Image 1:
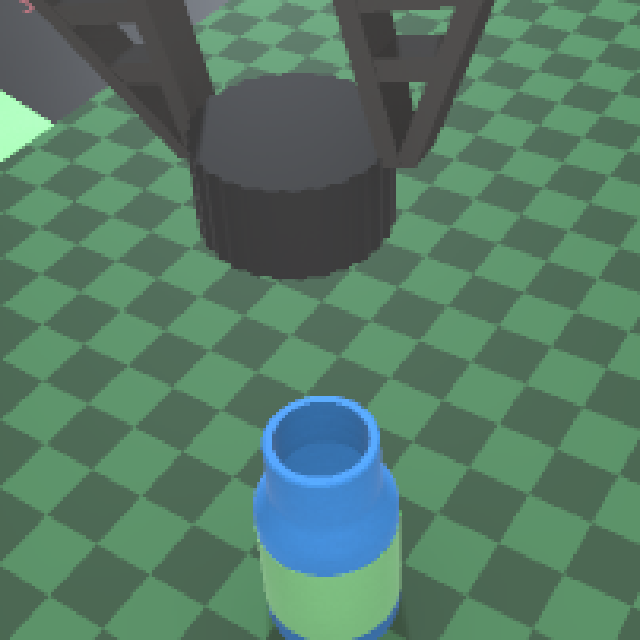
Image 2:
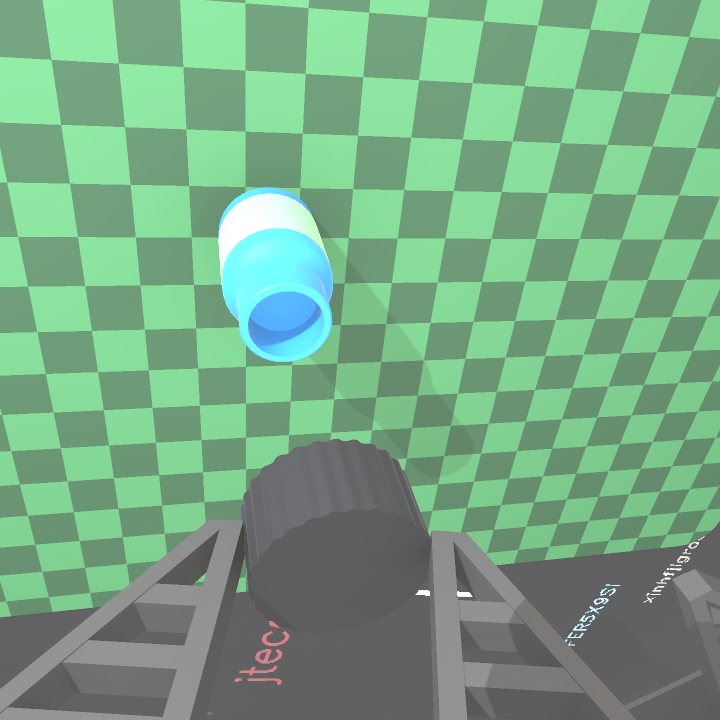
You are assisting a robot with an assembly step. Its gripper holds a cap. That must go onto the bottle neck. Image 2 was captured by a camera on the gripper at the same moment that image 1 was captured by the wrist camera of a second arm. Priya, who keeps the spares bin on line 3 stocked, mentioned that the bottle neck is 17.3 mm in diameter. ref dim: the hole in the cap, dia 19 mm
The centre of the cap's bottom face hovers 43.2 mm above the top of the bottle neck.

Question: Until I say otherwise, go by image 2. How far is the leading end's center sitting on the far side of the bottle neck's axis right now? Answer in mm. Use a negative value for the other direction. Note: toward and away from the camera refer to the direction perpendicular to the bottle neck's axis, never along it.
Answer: 2.3

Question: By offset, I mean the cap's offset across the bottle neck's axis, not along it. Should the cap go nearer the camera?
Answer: Yes
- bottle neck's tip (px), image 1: (320, 438)
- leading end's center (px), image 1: (296, 213)
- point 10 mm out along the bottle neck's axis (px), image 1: (316, 391)
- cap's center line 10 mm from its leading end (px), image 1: (292, 143)
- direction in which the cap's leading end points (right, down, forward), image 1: [0.03, 0.74, 0.67]
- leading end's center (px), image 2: (326, 503)
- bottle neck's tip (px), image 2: (286, 324)
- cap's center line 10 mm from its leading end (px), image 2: (340, 561)
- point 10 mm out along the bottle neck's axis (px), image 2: (292, 355)
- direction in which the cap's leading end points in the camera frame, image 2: [-0.21, -0.56, 0.80]
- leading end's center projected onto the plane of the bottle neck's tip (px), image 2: (290, 334)
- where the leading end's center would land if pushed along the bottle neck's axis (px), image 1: (317, 450)

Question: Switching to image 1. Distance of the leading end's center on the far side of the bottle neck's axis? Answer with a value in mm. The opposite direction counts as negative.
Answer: -2.2

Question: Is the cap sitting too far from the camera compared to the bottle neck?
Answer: No
